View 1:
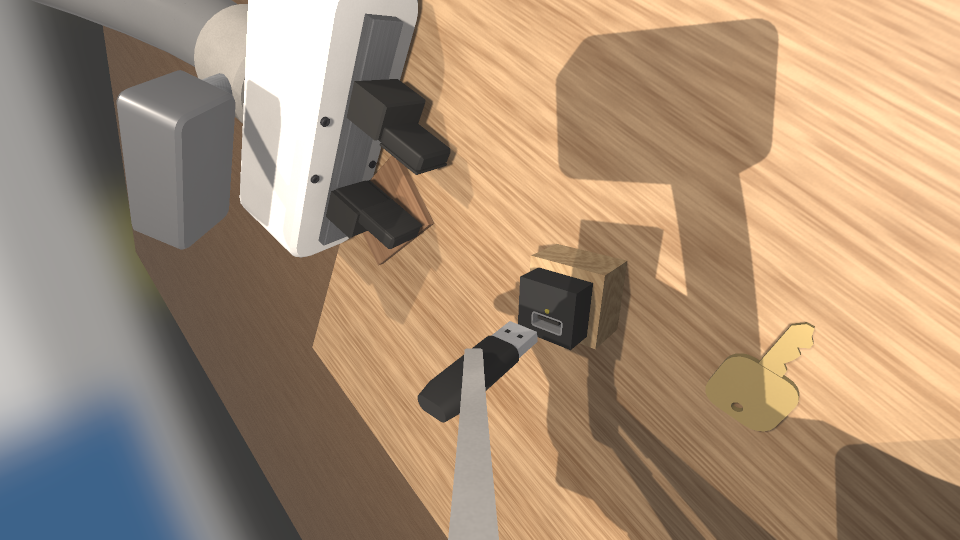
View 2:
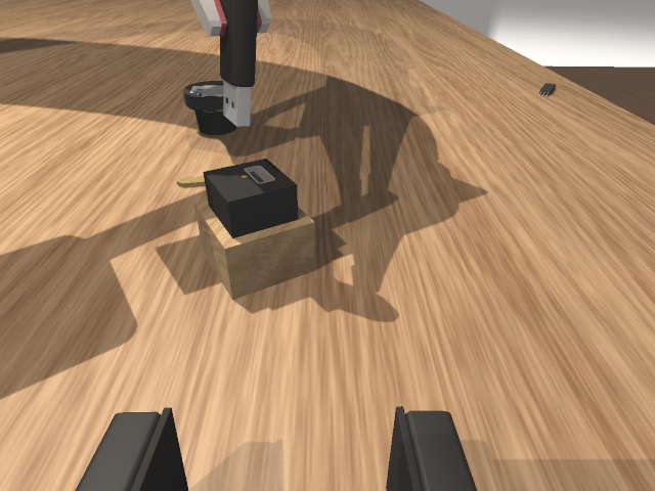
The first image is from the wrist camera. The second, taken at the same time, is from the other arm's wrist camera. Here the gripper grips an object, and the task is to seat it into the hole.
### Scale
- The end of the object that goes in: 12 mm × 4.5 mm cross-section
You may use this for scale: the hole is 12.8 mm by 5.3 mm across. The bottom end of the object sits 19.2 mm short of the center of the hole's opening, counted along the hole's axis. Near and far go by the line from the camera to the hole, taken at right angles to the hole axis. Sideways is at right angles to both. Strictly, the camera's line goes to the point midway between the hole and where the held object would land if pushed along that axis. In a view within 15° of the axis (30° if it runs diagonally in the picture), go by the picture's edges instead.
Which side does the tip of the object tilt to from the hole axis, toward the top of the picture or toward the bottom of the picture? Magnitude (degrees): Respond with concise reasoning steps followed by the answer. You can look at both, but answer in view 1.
Tip at (523, 331)
30 mm back along its center line: (467, 377)
If it were straight, that would be at (468, 367)
The difference has a component of 8.0 px toward the bottom of the picture
At about 3.29 px/mm, that's 8.0 / 3.29 = 2.4 mm
Its tail end leans asin(2.4 / 30) = 5° that way, so its tip points toward the top of the picture
Answer: Up, 5°
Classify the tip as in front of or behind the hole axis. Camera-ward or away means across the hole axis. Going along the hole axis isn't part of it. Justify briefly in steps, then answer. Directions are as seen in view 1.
View 1: tip at (523, 331), hole at (546, 323)
View 2: tip at (236, 120), hole at (259, 174)
Let g be the gap along the axis, d the offset away from view 1's camera, and s the offset downward in view 1
s ≈ -2.4 mm
In view 1 it looks 8.3 mm out along the axis: 0.64 g + 0.77 d + 0.01 s = 8.3
In view 2 it looks 17.2 mm out along the axis: 0.91 g - 0.16 d + 0.39 s = 17.2
Solving: g = 19.0 mm, d = -5.0 mm
Answer: In front
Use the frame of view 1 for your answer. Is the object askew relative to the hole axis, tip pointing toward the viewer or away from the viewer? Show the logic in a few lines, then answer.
If it were straight, the object would be seen about 43° from end-on
It's seen about 49° from end-on
Its tail end leans 49 - 43 = 6° away from the viewer, so its tip points toward the viewer
Answer: Toward
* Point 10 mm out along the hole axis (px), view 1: (532, 332)
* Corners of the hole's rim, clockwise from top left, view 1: (533, 312), (561, 322), (560, 334), (532, 324)
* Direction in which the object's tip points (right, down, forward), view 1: [0.66, -0.39, 0.65]
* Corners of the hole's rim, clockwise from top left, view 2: (245, 169), (259, 166), (274, 179), (259, 183)
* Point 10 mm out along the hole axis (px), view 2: (257, 146)
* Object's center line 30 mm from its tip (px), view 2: (238, 15)
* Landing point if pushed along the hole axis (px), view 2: (242, 175)
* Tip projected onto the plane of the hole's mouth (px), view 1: (551, 312)
